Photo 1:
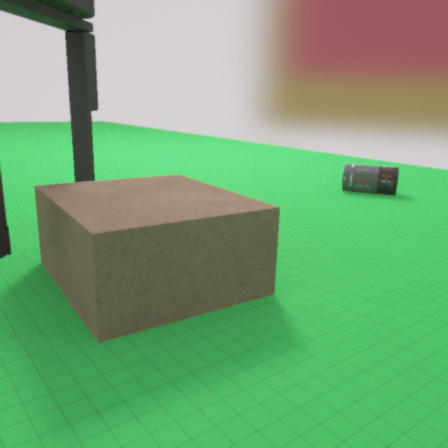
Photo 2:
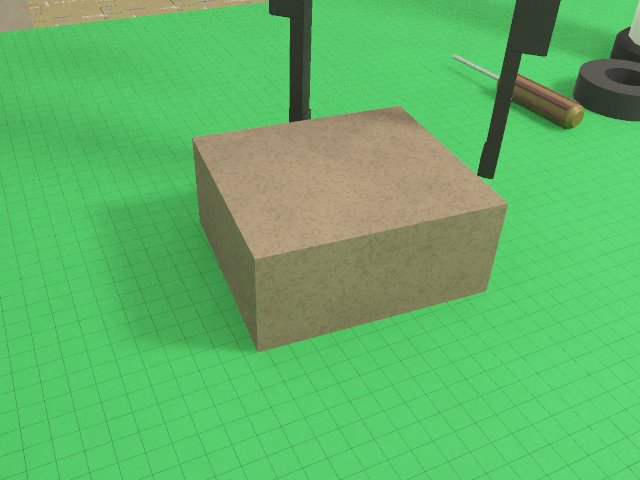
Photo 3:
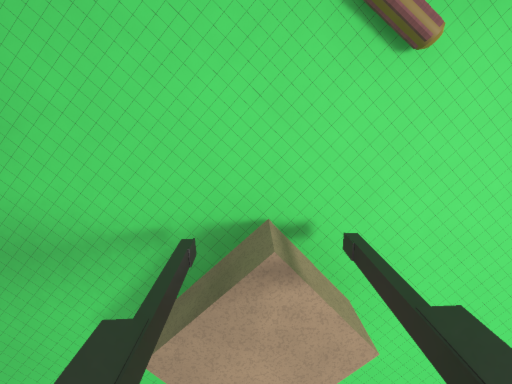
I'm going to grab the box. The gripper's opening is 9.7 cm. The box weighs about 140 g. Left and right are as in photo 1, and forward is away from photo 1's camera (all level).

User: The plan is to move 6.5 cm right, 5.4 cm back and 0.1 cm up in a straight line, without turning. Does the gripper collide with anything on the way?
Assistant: Yes.
